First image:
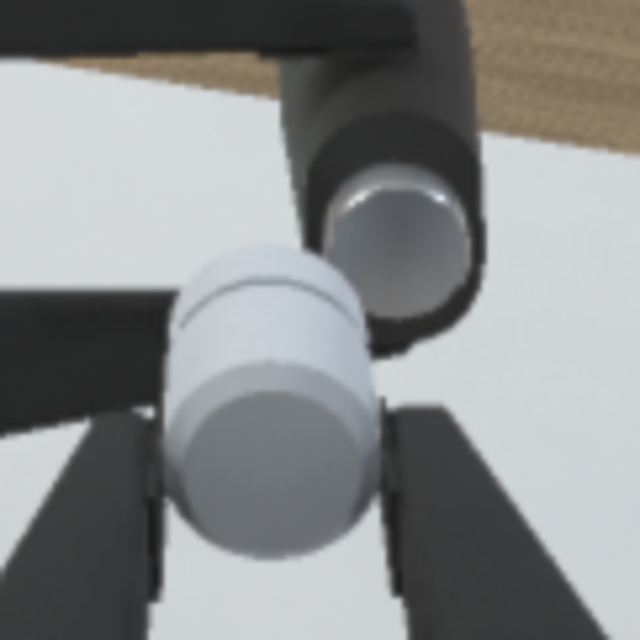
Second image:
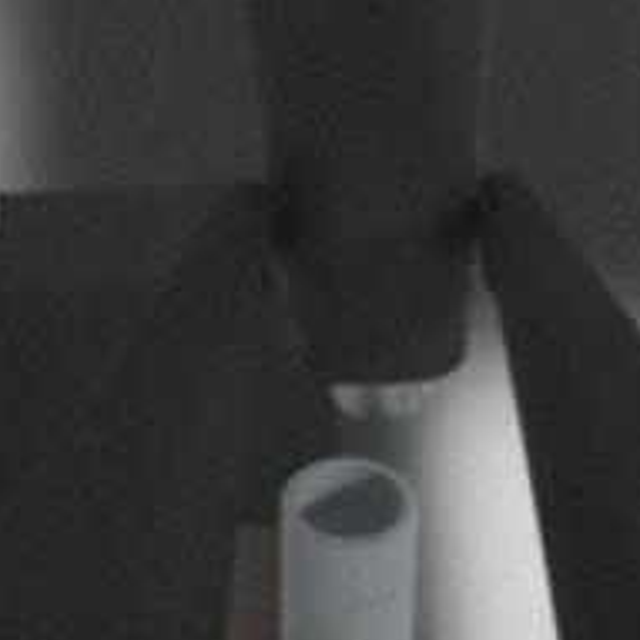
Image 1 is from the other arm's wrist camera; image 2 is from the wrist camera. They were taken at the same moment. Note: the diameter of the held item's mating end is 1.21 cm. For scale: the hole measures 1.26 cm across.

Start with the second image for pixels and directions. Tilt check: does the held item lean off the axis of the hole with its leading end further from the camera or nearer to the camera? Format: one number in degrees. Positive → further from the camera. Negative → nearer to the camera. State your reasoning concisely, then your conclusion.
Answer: Leading end at [381, 391]
30 mm back along its center line: [372, 166]
If it were straight, that would be at [387, 169]
The difference has a component of 3.0 px further from the camera
At about 4.03 px/mm, that's 3.0 / 4.03 = 0.7 mm
Its rear end leans asin(0.7 / 30) = 1° that way, so its leading end points nearer to the camera
Final answer: -1
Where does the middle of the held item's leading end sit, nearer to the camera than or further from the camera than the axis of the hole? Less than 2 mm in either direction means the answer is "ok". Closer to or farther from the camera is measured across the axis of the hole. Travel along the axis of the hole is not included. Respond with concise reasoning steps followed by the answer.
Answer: The second image: leading end at [381, 391], hole at [349, 500]
The first image: leading end at [397, 253], hole at [267, 333]
Let g be the gap along the axis, d the offset away from the second image's camera, and s the offset to the right in the second image
s ≈ 3.4 mm
In the second image it looks 12.6 mm out along the axis: 0.77 g + 0.64 d - 0.01 s = 12.6
In the first image it looks 11.0 mm across the axis (right is positive): 1.0 d - 0.03 s = 11.0
Solving: g = 7.2 mm, d = 11.1 mm
Final answer: further
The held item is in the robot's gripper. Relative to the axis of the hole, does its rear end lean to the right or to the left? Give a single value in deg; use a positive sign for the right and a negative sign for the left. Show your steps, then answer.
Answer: Leading end at [381, 391]
30 mm back along its center line: [372, 166]
If it were straight, that would be at [387, 169]
The difference has a component of 15.1 px to the left
At about 8.82 px/mm, that's 15.1 / 8.82 = 1.7 mm
Its rear end leans asin(1.7 / 30) = 3° that way, so its leading end points to the right
Final answer: -3
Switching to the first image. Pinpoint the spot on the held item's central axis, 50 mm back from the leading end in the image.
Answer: [377, 100]
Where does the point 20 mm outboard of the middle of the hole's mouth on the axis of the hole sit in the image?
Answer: [264, 242]
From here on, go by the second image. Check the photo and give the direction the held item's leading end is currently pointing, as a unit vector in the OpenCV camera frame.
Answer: [0.05, 0.94, 0.33]
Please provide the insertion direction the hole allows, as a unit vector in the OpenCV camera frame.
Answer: [-0.01, 0.93, 0.36]
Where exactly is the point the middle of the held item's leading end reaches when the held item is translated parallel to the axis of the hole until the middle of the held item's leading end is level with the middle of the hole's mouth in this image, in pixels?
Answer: [379, 439]
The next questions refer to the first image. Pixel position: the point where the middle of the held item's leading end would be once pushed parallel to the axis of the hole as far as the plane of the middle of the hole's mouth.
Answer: [404, 286]
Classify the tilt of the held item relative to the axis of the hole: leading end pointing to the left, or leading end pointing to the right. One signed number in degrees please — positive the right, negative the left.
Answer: -1
